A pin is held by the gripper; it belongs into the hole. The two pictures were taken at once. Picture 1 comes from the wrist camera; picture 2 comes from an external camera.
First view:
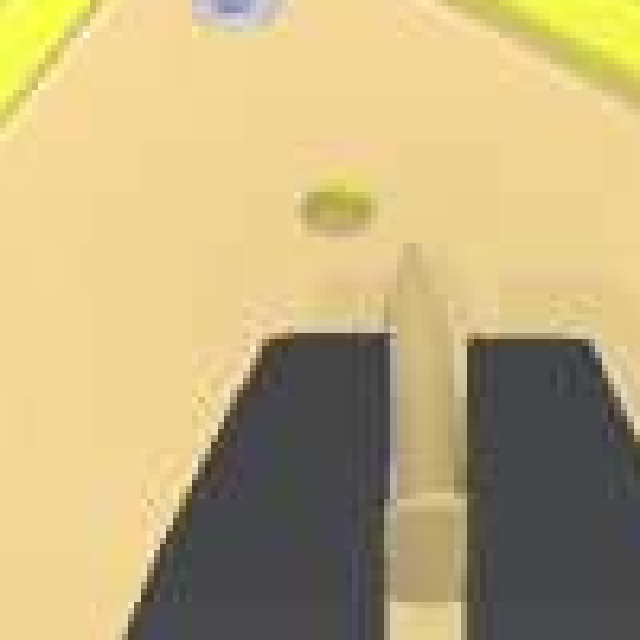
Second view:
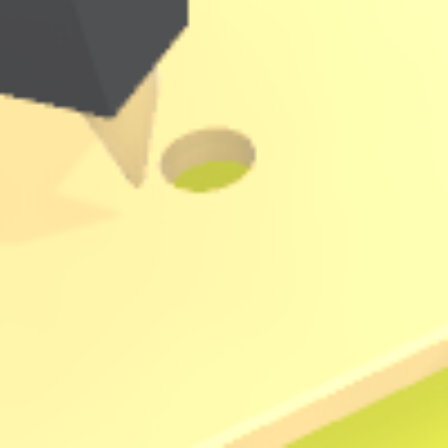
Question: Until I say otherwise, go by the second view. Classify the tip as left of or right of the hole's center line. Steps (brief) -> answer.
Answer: Tip at (137, 182), hole at (207, 159)
Gap along the axis ≈ 2.2 mm
Pushed straight in, it lands at (144, 215)
Its miss has a component of 73.3 px left
Scale that way ≈ 20.15 px/mm
Offset = 73.3 / 20.15 = 3.6 mm
Answer: left
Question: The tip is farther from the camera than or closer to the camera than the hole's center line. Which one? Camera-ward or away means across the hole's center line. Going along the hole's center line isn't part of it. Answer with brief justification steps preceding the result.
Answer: The second view: tip at (137, 182), hole at (207, 159)
The first view: tip at (408, 245), hole at (337, 211)
Let g be the gap along the axis, d the offset away from the second view's camera, and s the offset to the right in the second view
s ≈ -3.6 mm
In the second view it looks -0.5 mm out along the axis: 0.76 g + 0.65 d + 0.01 s = -0.5
In the first view it looks 4.7 mm across the axis (right is positive): -0.81 d - 0.58 s = 4.7
Solving: g = 2.1 mm, d = -3.2 mm
Answer: closer
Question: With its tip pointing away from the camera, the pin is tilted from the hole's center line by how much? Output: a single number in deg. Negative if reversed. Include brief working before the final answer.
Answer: Tip at (137, 182)
10 mm back along its center line: (104, 34)
If it were straight, that would be at (105, 29)
The difference has a component of 4.4 px closer to the camera
At about 13.01 px/mm, that's 4.4 / 13.01 = 0.3 mm
Its tail end leans asin(0.3 / 10) = 2° that way, so its tip points farther from the camera
Answer: +2
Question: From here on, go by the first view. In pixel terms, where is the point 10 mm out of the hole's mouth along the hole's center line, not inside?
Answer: (338, 321)
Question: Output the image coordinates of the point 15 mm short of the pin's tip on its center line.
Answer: (423, 415)
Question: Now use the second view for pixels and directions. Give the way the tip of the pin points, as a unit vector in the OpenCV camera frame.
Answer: [0.04, 0.76, 0.65]
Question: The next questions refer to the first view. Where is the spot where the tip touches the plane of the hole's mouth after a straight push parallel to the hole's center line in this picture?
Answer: (407, 222)
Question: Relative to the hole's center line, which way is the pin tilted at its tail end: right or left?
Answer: right
